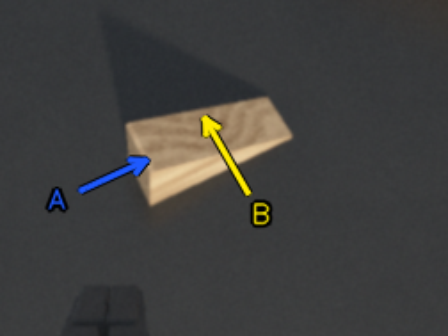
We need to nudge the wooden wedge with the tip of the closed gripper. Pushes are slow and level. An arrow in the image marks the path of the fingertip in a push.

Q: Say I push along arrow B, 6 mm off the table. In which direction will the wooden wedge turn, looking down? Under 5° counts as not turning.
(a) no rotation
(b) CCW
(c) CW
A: b
